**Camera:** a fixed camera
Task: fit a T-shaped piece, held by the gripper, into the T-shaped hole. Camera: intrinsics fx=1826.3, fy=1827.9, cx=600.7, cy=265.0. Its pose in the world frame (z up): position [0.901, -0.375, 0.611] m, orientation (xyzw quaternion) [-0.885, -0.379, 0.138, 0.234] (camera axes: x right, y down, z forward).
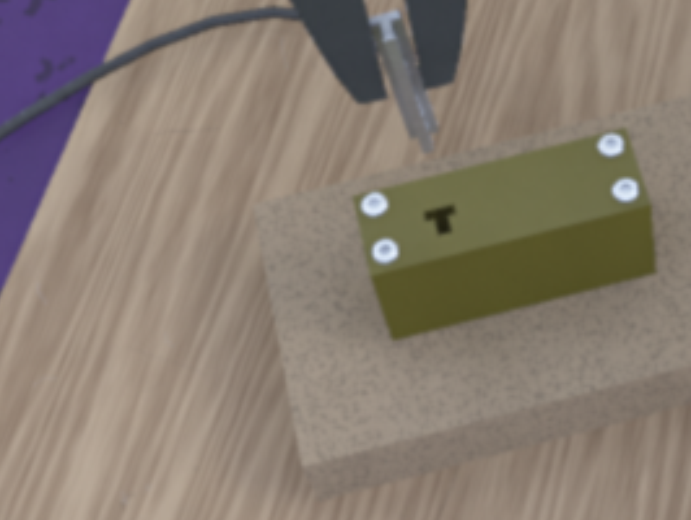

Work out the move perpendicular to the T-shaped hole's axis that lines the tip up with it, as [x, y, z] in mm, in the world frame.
[2.6, -2.8, 0.0]

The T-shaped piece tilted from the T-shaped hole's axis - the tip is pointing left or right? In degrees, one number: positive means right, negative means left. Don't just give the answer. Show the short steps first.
Tip at [426, 141]
30 mm back along its center line: [401, 71]
If it were straight, that would be at [407, 69]
The difference has a component of 5.8 px left
At about 4.16 px/mm, that's 5.8 / 4.16 = 1.4 mm
Its top leans asin(1.4 / 30) = 3° that way, so its tip points right
Answer: 3

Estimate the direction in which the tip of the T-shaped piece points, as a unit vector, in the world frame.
[0.02, 0.04, -1.00]

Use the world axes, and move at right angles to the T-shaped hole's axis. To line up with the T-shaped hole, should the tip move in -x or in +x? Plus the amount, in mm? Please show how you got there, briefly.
Move right ≈ -1.2 mm, along [0.47, 0.88, 0.00]
Move away from the camera ≈ -3.6 mm, along [-0.88, 0.47, 0.00]
x: -1.2 × 0.47 + -3.6 × -0.88 = 2.6 mm
Answer: 2.6 mm +x

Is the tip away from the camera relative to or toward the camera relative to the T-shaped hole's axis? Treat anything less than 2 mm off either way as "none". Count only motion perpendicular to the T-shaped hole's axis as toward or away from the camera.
Away

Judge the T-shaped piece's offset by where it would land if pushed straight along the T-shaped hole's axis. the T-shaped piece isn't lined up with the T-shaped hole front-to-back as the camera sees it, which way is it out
back, away from the camera

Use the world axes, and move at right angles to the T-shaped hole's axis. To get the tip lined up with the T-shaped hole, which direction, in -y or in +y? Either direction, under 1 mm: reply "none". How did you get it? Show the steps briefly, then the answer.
Move right ≈ -1.2 mm, along [0.47, 0.88, 0.00]
Move away from the camera ≈ -3.6 mm, along [-0.88, 0.47, 0.00]
y: -1.2 × 0.88 + -3.6 × 0.47 = -2.7 mm
Answer: -y

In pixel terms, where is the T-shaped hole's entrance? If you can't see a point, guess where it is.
[441, 220]

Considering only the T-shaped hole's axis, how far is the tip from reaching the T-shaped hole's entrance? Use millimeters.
31.9 mm

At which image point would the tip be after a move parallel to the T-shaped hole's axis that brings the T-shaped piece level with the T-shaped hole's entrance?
[443, 209]
